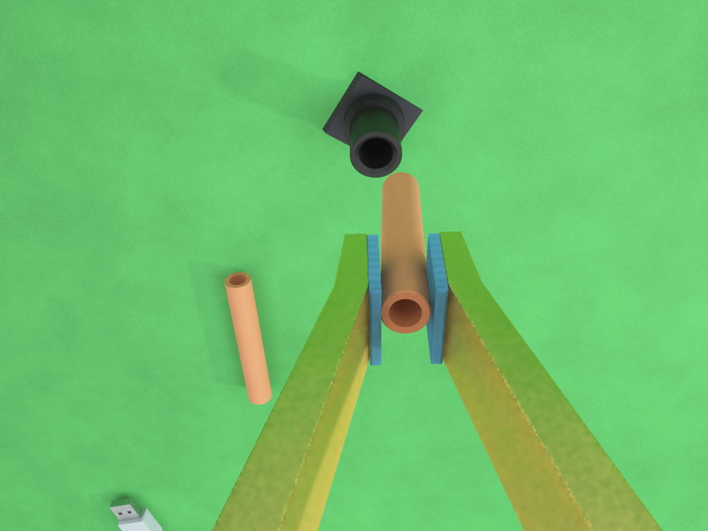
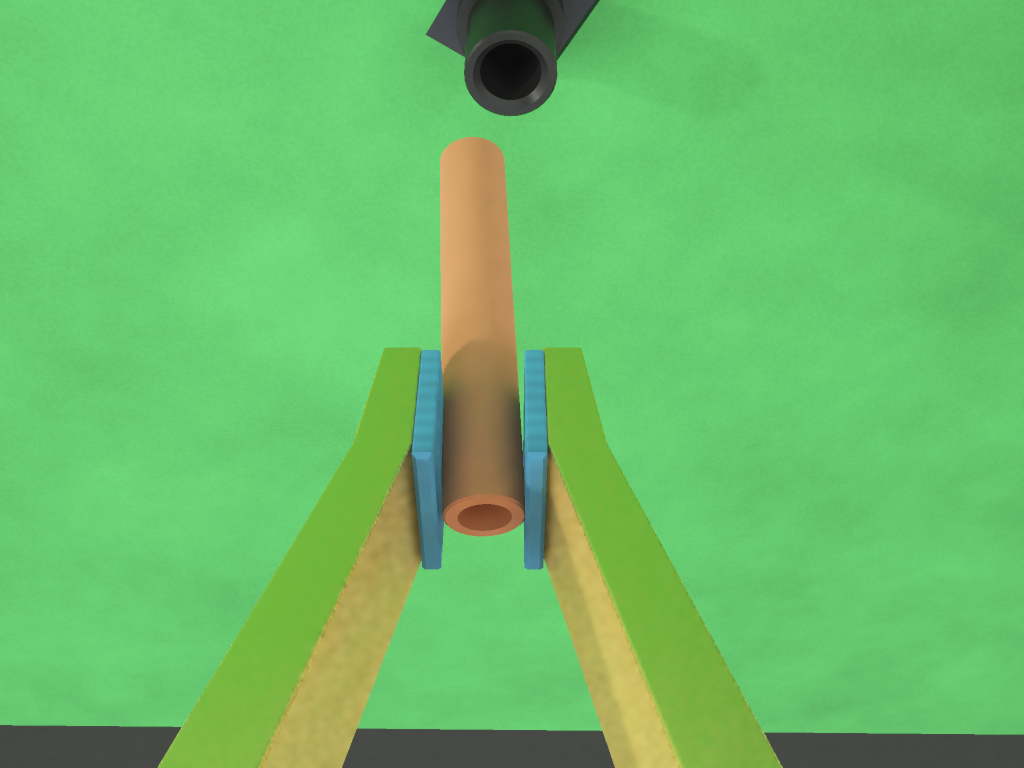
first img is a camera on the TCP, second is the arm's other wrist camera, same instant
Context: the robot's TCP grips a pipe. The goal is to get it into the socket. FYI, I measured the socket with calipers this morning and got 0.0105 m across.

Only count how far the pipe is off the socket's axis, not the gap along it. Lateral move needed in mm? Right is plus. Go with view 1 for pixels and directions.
-6 mm

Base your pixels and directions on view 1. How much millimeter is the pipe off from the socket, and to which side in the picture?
6 mm to the right

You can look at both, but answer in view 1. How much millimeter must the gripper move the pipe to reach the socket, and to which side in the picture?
6 mm to the left

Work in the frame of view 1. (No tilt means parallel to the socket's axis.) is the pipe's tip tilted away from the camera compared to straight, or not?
yes

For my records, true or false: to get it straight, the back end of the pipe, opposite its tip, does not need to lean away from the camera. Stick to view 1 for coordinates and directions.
False

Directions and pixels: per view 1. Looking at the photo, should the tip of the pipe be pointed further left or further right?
It should be pointed further left.

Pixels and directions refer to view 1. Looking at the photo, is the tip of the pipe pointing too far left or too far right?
It's pointing too far right.

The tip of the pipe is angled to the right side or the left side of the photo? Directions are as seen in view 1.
It is angled to the right side.

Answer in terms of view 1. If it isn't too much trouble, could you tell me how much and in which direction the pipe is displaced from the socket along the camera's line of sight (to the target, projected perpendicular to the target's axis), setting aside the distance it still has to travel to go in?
2 mm toward the camera

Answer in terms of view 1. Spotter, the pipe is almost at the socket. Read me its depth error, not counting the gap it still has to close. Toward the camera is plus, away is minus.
+2 mm

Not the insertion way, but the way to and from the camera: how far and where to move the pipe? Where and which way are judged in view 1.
2 mm farther from the camera
